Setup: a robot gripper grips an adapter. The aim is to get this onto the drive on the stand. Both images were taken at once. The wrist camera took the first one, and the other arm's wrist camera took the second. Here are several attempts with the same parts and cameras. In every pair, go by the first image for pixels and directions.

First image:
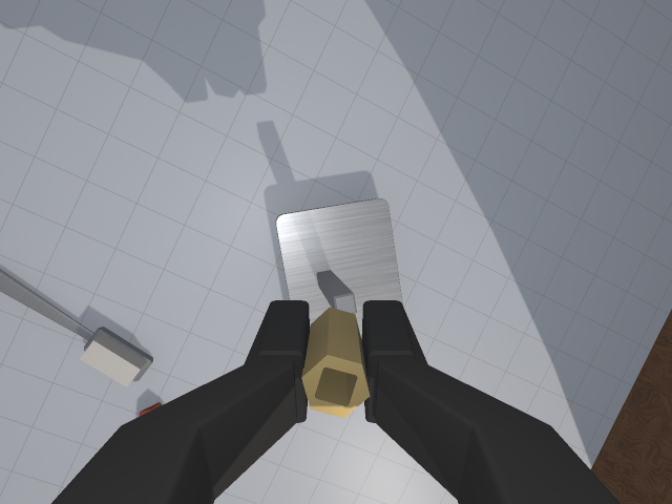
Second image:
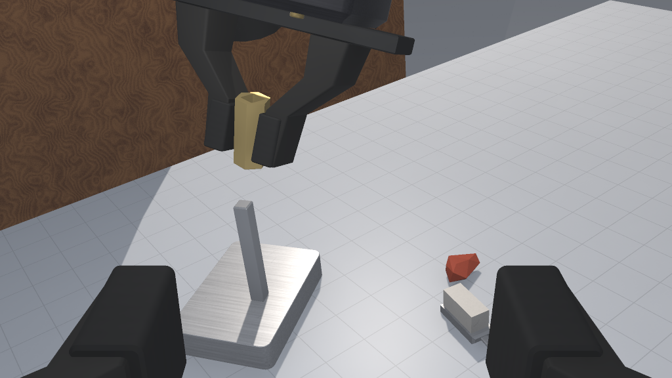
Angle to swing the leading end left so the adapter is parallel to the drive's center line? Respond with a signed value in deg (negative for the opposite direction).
9

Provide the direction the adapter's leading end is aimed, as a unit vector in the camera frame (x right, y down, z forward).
[0.00, -0.20, 0.98]

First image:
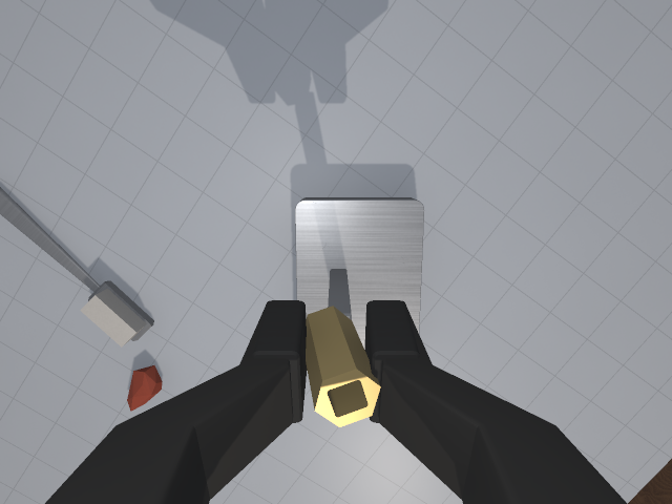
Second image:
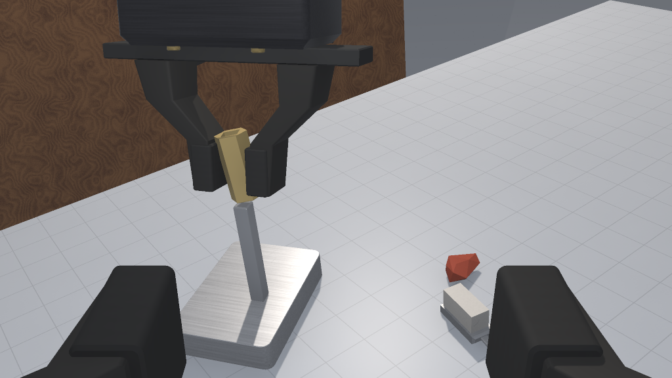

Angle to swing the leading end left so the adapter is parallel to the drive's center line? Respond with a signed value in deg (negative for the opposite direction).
-10

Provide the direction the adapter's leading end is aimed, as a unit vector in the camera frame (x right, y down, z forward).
[-0.17, -0.32, 0.93]

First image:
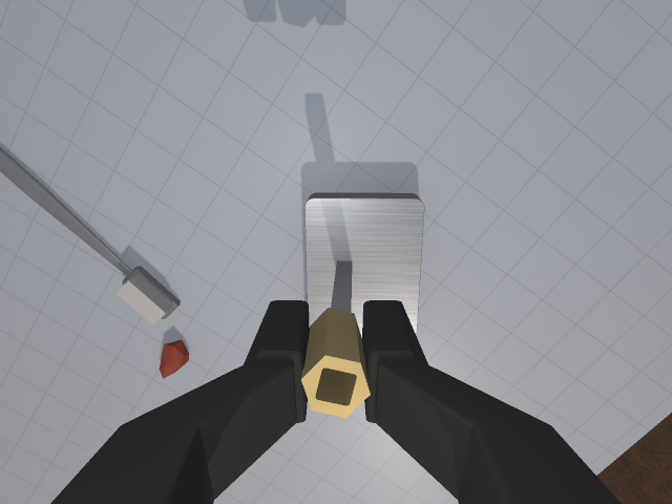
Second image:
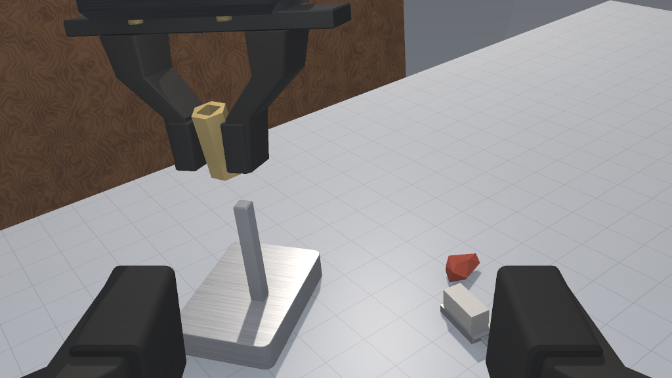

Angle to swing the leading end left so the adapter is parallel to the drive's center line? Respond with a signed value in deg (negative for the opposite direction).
-2

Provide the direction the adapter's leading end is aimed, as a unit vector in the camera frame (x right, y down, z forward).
[0.00, -0.20, 0.98]
